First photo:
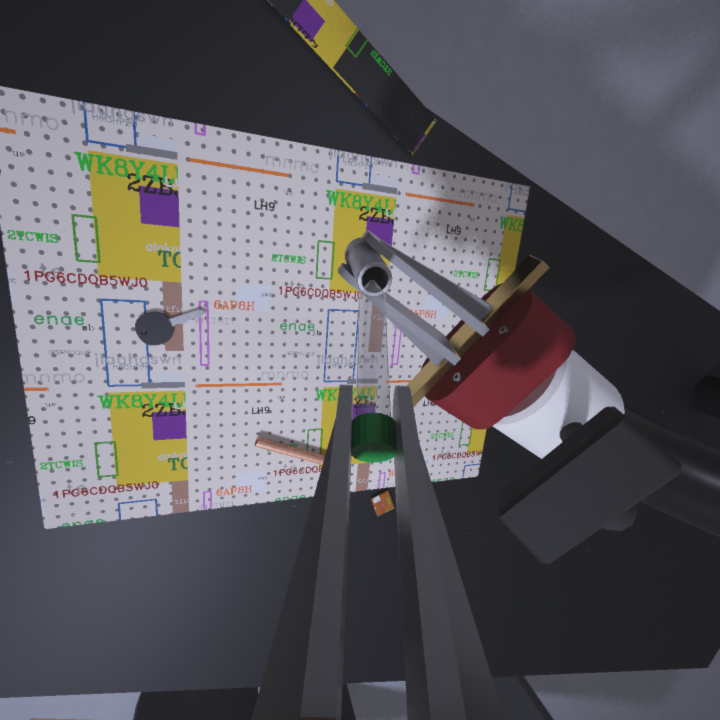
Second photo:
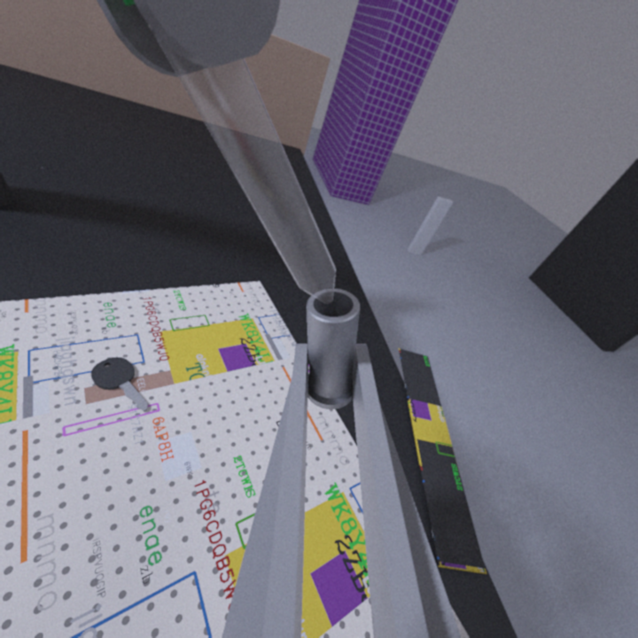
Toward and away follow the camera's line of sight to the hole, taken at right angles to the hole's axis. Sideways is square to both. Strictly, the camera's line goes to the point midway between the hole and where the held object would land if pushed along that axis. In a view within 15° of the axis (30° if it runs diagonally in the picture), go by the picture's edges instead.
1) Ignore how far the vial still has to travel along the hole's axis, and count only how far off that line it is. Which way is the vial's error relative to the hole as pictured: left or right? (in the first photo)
Left
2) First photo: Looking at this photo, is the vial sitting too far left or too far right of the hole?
It's sitting too far left.
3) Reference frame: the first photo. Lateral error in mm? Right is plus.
-1.5 mm
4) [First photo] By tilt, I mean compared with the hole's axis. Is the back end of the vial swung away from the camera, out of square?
Yes
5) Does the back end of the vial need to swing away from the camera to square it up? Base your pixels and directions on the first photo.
No
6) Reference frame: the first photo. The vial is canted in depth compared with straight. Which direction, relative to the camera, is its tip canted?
Toward the camera
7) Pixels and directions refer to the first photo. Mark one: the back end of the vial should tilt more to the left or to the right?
right
